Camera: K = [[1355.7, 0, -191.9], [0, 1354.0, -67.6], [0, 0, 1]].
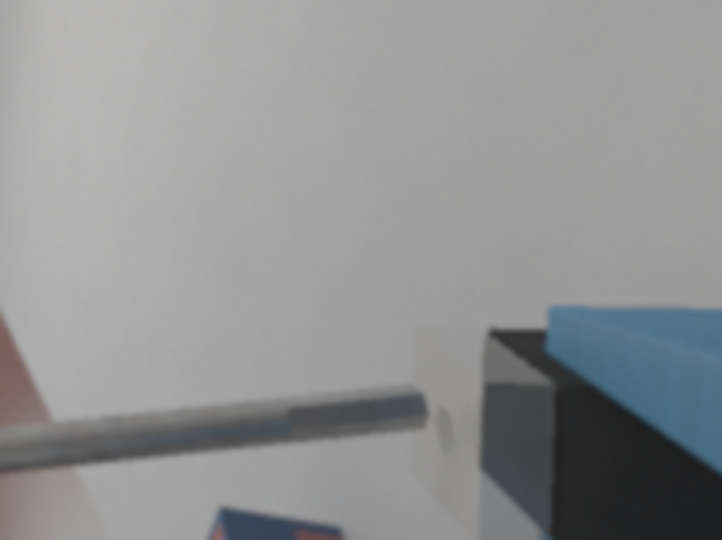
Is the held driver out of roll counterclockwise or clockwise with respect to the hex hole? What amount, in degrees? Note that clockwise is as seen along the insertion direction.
Can't tell exactly from this view: somewhere between 24° clockwise and 11° counterclockwise. A closer look or another angle would help.
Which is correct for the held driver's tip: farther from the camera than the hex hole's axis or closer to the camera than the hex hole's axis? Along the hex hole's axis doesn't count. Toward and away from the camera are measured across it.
Closer
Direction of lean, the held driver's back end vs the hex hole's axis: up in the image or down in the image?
Down
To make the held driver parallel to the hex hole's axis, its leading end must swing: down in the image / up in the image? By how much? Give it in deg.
Down, 8°
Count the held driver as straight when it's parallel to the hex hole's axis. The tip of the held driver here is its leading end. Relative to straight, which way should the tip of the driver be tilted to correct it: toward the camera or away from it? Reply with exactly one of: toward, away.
toward
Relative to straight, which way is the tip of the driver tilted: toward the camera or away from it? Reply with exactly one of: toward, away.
away
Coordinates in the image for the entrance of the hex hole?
(444, 429)
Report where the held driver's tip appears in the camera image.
(420, 406)
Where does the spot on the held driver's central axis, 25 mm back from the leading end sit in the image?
(71, 443)
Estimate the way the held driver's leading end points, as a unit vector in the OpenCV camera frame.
[1.00, -0.09, 0.04]
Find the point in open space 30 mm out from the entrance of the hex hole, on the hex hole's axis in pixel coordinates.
(22, 413)
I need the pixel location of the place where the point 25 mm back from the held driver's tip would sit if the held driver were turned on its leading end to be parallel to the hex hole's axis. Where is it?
(63, 393)
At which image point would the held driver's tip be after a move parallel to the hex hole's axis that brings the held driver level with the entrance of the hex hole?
(454, 407)
